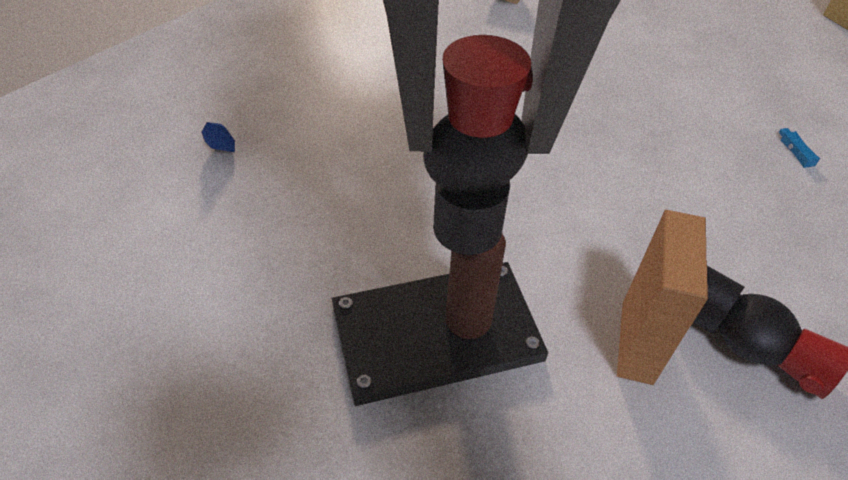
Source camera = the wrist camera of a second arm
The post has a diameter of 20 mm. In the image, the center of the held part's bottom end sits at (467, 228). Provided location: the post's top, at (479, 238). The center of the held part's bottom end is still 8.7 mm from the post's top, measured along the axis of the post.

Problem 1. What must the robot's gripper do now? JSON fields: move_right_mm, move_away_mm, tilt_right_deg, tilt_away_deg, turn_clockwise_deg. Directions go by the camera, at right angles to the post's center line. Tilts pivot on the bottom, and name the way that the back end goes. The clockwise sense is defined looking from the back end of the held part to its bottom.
{"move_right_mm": 4.7, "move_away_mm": 3.6, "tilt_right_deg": 0, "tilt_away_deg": 0, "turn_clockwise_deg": 0}
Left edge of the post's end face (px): (458, 235)
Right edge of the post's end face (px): (501, 240)
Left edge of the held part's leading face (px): (433, 224)
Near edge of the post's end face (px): (477, 254)
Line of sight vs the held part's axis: 41°
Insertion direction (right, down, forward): [-0.02, 0.64, 0.77]
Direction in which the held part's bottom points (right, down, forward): [-0.02, 0.64, 0.77]
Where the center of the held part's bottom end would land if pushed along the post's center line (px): (465, 244)
